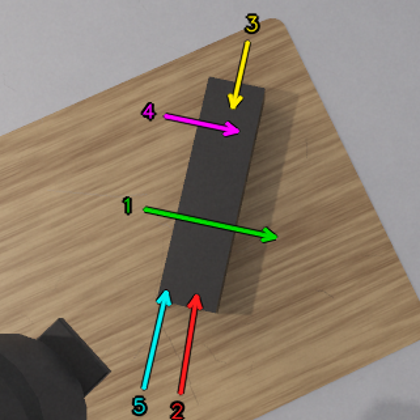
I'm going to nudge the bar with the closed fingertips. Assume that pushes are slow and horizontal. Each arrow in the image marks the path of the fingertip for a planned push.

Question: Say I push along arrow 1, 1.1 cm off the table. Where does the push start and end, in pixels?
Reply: From (145, 209) to (274, 237)

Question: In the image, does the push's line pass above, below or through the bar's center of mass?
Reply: Below it

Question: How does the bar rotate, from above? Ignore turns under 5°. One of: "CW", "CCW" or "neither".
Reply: CCW
